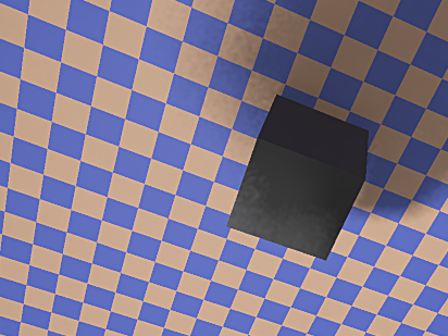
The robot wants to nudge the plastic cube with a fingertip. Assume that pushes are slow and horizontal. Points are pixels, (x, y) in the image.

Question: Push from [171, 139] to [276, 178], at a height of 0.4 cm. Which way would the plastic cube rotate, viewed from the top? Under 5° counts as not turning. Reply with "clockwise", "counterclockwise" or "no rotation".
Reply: counterclockwise
